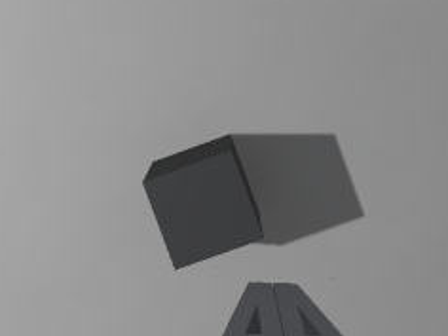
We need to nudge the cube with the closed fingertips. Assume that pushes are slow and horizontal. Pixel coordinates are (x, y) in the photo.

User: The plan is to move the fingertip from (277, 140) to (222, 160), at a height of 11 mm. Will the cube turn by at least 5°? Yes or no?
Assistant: Yes
